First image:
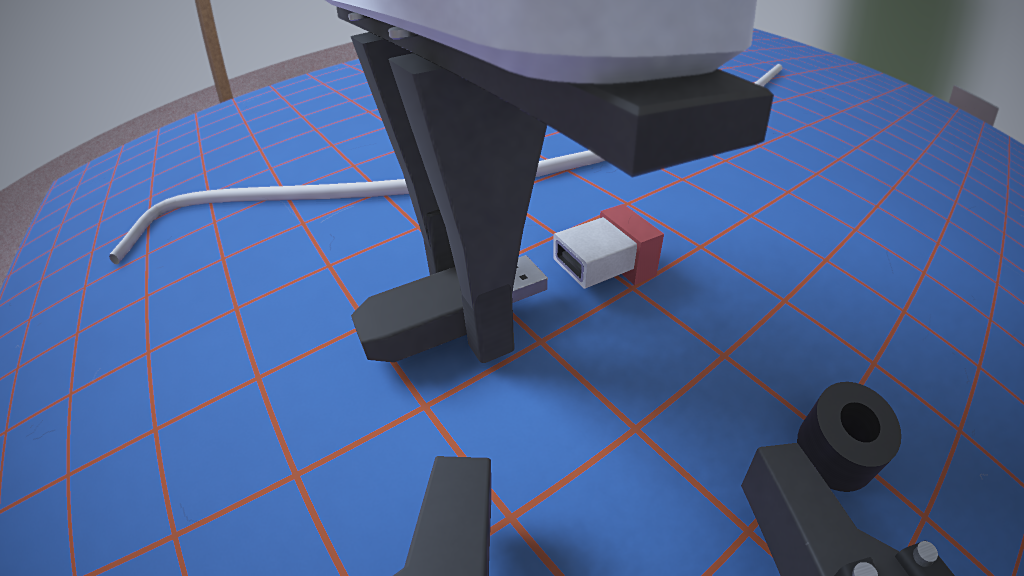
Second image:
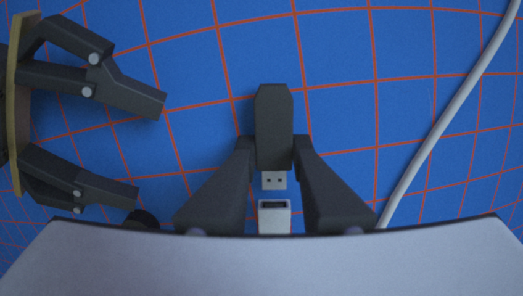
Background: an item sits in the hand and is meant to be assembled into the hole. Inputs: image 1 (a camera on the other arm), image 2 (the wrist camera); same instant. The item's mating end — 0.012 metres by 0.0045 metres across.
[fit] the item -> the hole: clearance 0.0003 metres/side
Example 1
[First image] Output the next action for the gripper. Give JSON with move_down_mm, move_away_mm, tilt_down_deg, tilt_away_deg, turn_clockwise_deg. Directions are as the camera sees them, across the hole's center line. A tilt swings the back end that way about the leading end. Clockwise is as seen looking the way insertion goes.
{"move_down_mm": 0.2, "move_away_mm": 0.1, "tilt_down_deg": 0, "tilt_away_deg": 0, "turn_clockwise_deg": 0}

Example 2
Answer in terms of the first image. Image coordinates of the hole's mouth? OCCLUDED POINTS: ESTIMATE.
(569, 260)

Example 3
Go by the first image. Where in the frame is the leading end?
(536, 271)

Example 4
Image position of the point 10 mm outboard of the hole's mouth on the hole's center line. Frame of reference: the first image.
(539, 271)

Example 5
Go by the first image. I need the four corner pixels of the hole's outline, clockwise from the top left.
(557, 242), (581, 265), (580, 279), (557, 256)

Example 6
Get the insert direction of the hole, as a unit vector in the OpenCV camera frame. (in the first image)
[0.88, -0.34, 0.34]

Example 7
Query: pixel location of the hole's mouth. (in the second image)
(274, 204)

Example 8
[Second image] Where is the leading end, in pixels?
(274, 187)

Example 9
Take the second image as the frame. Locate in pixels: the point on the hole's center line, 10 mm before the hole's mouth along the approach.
(274, 188)

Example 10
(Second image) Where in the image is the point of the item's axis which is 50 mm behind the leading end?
(273, 88)

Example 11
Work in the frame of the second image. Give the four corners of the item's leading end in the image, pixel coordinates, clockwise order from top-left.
(262, 185), (286, 185), (286, 189), (262, 190)

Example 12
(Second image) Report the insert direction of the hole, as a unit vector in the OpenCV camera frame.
[0.03, 0.91, 0.40]

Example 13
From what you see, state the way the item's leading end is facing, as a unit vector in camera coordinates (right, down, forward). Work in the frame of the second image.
[0.03, 0.91, 0.41]

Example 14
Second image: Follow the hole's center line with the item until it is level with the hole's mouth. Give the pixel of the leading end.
(274, 204)

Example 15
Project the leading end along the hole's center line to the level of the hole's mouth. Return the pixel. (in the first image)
(569, 259)
